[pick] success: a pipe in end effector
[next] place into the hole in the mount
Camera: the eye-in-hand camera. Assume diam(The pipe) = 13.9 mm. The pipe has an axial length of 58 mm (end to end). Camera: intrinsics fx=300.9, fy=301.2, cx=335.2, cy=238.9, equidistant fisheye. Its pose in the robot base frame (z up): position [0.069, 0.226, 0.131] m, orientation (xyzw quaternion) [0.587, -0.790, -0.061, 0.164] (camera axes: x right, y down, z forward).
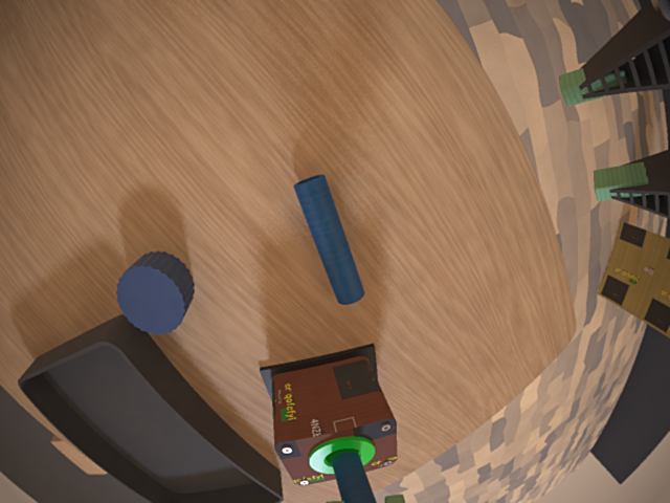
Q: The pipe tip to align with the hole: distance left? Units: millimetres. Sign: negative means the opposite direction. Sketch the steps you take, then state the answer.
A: Tip at (345,460), hole at (342,458)
Gap along the axis ≈ 1.4 mm
Pushed straight in, it lands at (345,457)
Its miss has a component of 2.6 px right
Scale that way ≈ 2.11 px/mm
Offset = 2.6 / 2.11 = 1.2 mm
Answer: 1.2

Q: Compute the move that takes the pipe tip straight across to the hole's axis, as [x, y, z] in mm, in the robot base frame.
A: [0.2, 1.2, 0.0]

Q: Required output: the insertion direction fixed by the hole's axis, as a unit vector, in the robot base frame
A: [0.00, 0.00, -1.00]

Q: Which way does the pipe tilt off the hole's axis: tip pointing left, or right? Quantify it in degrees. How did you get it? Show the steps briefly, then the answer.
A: Tip at (345,460)
20 mm back along its center line: (356,494)
If it were straight, that would be at (355,494)
The difference has a component of 1.1 px right
At about 2.33 px/mm, that's 1.1 / 2.33 = 0.5 mm
Its tail end leans asin(0.5 / 20) = 1° that way, so its tip points left
Answer: 1 degree left

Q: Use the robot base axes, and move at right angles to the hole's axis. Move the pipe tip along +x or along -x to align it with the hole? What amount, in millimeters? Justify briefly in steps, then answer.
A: Move right ≈ -1.2 mm, along [-0.12, -0.99, 0.00]
Move farther from the camera ≈ -0.1 mm, along [-0.99, 0.12, 0.00]
x: -1.2 × -0.12 + -0.1 × -0.99 = 0.2 mm
Answer: 0.2 mm +x

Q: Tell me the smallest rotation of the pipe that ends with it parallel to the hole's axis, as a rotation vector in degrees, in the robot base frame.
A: [-2, -1, 0]

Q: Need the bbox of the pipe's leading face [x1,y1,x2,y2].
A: [331, 452, 360, 467]

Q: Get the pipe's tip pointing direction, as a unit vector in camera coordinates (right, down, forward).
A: [-0.21, -0.26, 0.94]
